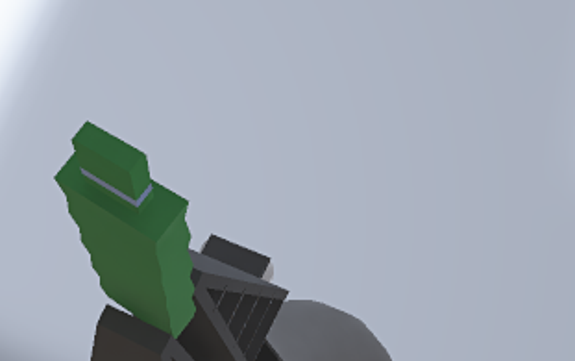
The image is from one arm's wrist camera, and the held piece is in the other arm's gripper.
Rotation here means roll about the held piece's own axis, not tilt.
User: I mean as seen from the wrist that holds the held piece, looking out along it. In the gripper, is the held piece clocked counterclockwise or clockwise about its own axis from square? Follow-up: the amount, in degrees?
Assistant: 9.7° counterclockwise
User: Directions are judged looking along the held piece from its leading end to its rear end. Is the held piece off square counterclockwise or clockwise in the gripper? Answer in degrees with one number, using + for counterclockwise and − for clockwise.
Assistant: -9.7
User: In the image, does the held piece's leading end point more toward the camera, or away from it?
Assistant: toward
